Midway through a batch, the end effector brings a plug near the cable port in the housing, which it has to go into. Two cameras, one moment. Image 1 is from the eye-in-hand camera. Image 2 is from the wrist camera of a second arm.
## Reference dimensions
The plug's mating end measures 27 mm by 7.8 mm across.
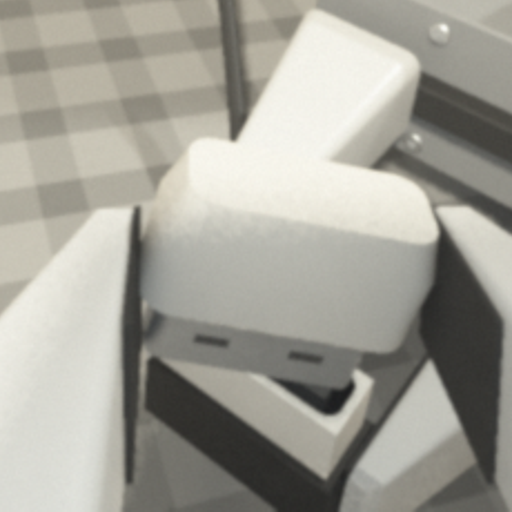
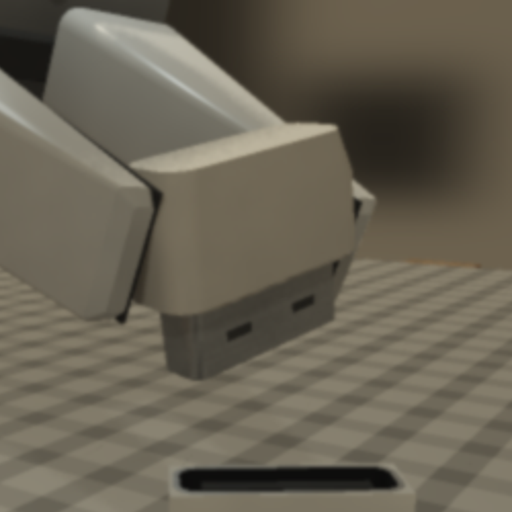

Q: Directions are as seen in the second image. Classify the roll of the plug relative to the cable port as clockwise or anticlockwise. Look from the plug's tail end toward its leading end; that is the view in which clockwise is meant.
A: anticlockwise

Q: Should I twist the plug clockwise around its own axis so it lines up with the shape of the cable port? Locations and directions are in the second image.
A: yes

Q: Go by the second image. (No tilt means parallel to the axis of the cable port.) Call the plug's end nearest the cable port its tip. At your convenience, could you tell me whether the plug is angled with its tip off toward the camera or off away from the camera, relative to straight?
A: Away

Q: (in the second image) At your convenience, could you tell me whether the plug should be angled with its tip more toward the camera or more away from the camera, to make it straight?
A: Toward

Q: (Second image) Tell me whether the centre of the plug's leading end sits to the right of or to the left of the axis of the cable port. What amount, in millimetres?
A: left, 4.6 mm

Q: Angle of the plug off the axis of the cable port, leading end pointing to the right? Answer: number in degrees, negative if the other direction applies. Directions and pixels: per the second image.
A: +5

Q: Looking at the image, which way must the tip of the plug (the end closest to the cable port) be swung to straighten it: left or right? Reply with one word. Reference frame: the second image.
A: left

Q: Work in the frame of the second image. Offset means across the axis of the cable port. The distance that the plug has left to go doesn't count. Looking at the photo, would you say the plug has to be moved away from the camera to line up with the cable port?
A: No

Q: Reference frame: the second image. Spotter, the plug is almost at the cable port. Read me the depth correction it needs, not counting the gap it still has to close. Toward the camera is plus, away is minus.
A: +11.5 mm
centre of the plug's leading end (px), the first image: (245, 348)
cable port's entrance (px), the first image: (265, 346)
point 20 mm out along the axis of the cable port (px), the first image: (279, 253)
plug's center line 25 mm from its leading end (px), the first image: (307, 202)
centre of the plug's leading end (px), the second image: (254, 342)
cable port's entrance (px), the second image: (287, 479)
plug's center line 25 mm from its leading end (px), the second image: (238, 161)
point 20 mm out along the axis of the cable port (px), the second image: (290, 324)
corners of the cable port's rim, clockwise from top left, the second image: (178, 468), (386, 466), (403, 489), (179, 492)
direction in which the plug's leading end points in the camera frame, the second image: [0.11, 0.92, 0.37]
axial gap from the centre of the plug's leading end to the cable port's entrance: 15.2 mm
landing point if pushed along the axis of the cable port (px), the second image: (253, 448)
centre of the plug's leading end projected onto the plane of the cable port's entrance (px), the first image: (235, 418)
